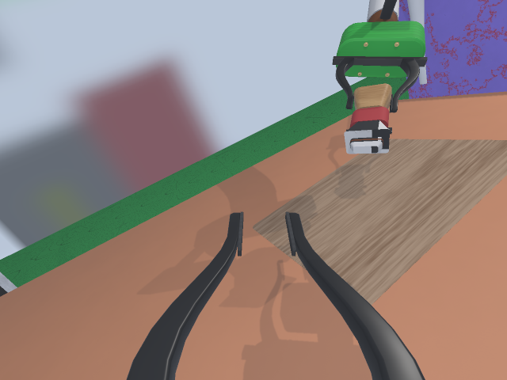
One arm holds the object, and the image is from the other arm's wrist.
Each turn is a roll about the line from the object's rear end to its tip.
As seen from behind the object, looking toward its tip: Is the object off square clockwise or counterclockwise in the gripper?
clockwise

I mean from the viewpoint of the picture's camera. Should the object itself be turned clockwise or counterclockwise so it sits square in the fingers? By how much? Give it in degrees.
clockwise, 13°
